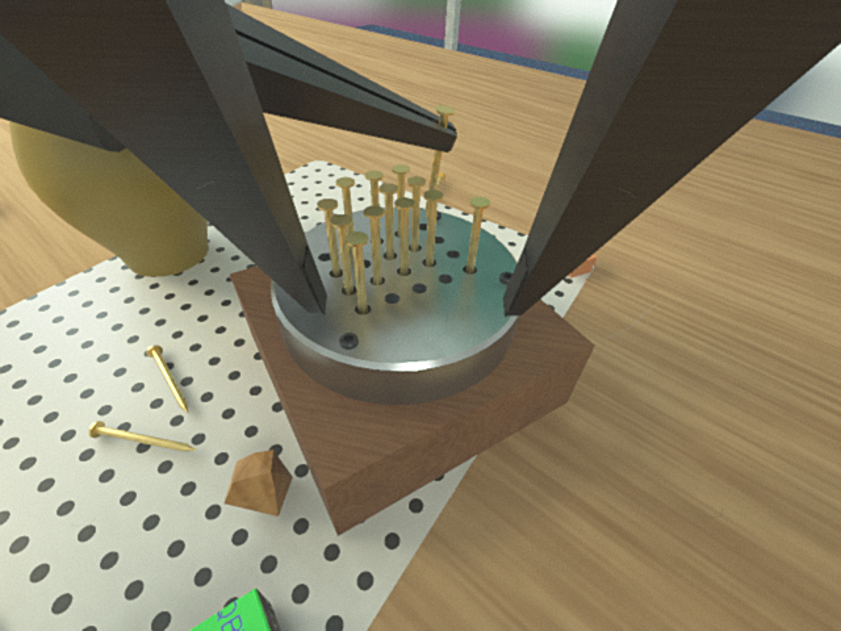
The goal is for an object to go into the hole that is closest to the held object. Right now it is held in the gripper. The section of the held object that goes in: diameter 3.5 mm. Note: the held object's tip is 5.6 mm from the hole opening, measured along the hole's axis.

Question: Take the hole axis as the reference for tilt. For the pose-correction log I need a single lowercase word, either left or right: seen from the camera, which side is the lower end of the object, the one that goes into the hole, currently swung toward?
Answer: left
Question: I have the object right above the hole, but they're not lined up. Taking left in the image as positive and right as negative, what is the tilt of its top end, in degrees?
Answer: -6°
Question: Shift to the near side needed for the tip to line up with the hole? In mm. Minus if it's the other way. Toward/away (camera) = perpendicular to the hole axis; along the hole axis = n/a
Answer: -1.0
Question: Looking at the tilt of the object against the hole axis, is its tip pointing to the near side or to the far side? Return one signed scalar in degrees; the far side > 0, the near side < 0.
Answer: 1
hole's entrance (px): [423, 227]
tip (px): [427, 218]
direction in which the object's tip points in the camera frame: [-0.13, 0.70, 0.71]
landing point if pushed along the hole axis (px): [426, 228]
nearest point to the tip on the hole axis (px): [424, 216]
